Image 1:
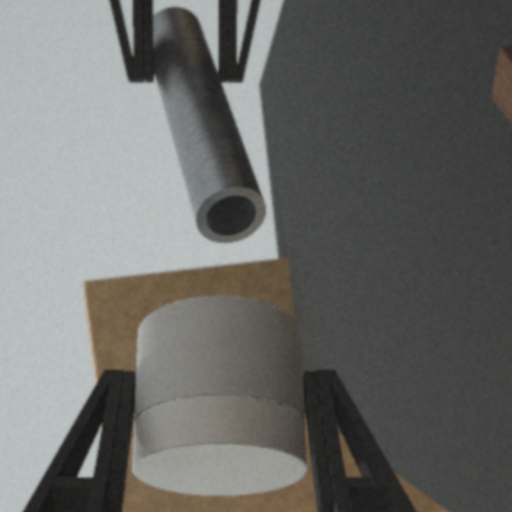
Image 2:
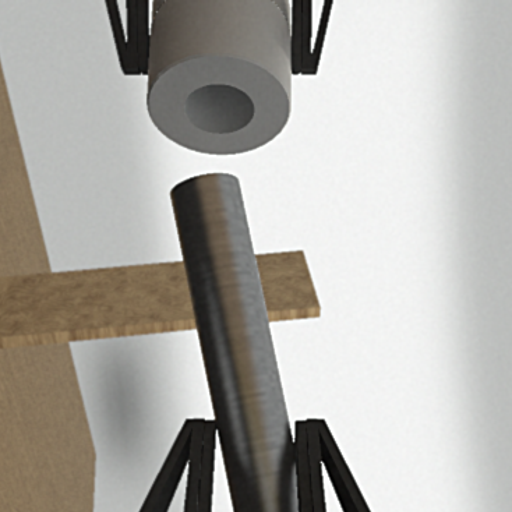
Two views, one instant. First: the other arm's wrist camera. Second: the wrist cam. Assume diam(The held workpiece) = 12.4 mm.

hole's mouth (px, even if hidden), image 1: (219,334)
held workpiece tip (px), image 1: (231,216)
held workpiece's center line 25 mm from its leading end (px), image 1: (203,129)
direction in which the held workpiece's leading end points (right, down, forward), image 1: [0.20, 0.78, -0.59]
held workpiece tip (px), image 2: (204,188)
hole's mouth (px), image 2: (219,109)
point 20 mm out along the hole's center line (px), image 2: (217,200)
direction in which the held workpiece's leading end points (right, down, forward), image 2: [-0.20, -0.98, 0.09]
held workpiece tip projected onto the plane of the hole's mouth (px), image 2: (207,93)
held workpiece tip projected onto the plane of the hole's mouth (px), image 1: (232,322)
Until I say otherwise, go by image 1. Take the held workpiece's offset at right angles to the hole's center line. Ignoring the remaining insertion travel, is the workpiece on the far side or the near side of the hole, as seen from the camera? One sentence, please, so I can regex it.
It is on the near side.
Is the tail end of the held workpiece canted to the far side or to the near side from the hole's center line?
far side
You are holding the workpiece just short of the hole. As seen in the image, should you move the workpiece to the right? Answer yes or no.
No
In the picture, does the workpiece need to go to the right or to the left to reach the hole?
It needs to go to the left.
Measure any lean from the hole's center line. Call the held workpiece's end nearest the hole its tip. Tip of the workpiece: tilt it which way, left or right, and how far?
12° to the left
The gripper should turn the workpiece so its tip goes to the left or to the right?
So the tip goes to the left.
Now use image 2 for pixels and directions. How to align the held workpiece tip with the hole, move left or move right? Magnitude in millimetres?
right, 2.3 mm
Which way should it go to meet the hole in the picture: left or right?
Right
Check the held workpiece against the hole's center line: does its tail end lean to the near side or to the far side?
far side
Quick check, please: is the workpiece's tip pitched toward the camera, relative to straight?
Yes
